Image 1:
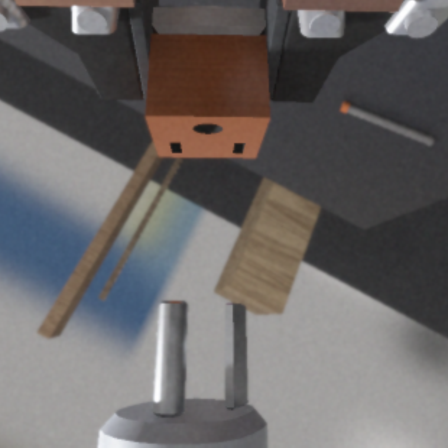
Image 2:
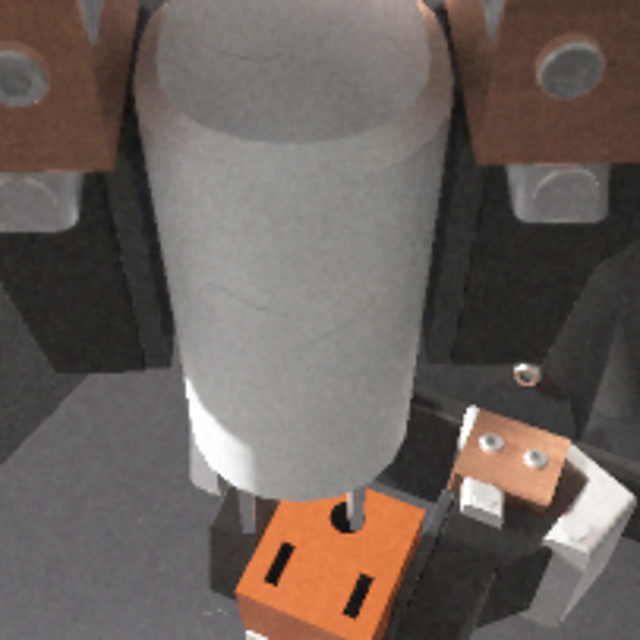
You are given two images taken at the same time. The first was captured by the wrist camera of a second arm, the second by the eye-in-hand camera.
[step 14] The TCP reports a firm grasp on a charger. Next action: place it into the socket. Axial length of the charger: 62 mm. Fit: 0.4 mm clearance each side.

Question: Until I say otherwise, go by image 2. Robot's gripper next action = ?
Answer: Swing the charger's back end 3 degrees to the near side, pivoting on its tip. Twist it 26 degrees clockwise, as seen from its back end. Move the charger 3.9 mm right and 2.1 mm to the far side. Then push it straight in.
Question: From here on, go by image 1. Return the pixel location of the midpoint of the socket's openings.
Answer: x=207, y=139
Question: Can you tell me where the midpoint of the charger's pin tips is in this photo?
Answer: x=190, y=302
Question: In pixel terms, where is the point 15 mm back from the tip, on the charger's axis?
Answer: x=187, y=407
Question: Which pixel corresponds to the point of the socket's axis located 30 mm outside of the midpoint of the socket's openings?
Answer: x=205, y=313
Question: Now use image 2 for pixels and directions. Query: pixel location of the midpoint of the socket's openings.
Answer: x=332, y=549
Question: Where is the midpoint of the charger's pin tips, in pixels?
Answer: x=301, y=473
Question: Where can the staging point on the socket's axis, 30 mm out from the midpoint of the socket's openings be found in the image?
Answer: x=331, y=451
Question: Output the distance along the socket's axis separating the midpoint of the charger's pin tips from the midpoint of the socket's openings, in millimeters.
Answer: 28.5 mm
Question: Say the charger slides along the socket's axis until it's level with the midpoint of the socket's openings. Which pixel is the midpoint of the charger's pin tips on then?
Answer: x=306, y=563
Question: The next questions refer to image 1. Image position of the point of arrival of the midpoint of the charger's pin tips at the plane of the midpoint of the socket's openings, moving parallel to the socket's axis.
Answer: x=194, y=145
